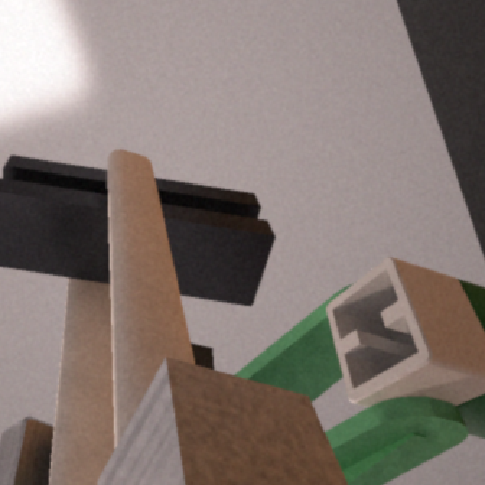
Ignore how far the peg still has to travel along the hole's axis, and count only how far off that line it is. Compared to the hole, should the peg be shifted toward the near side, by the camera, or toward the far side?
Toward the far side, 2.3 mm.
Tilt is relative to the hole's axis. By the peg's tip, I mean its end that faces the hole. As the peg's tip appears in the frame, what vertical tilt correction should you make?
Tip tilted down
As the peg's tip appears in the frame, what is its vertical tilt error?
Tip tilted up
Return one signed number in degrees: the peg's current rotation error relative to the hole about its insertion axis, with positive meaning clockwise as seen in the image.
-18.7
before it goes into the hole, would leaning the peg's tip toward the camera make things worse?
yes
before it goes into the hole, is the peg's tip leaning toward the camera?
yes
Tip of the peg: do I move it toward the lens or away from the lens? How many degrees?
Away from the lens, 8.9°
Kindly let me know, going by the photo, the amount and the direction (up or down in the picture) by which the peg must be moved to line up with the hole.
Down, 9.0 mm
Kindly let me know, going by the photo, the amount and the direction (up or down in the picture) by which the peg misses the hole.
Up, 9.0 mm
